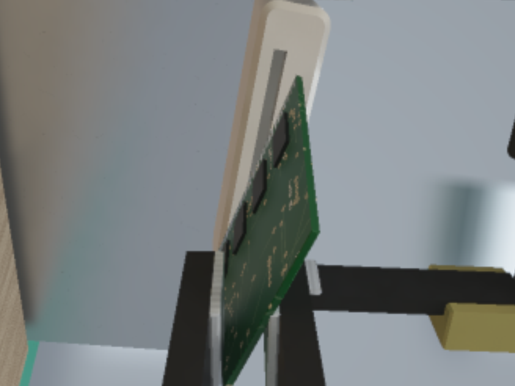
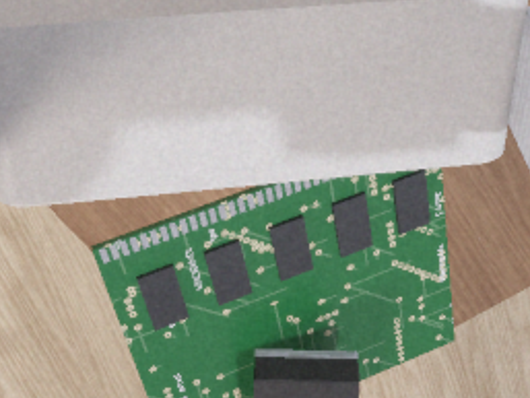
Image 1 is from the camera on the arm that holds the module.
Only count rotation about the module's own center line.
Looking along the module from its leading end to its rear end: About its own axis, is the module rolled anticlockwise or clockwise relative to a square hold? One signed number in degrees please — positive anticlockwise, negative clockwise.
20.4
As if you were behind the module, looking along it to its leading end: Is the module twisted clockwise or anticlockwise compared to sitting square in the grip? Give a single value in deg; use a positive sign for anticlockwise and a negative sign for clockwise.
-20.4
